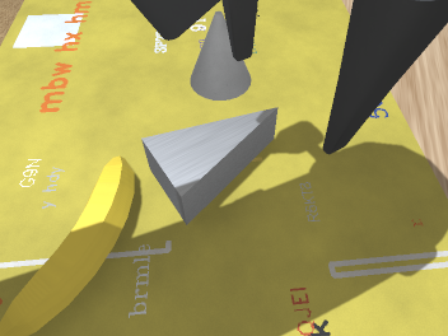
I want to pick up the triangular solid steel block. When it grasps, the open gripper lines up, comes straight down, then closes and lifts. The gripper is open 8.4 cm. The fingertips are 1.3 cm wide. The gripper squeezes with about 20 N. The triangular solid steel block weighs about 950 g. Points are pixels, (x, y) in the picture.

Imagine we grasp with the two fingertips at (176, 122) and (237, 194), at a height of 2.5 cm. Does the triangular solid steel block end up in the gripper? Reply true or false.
true
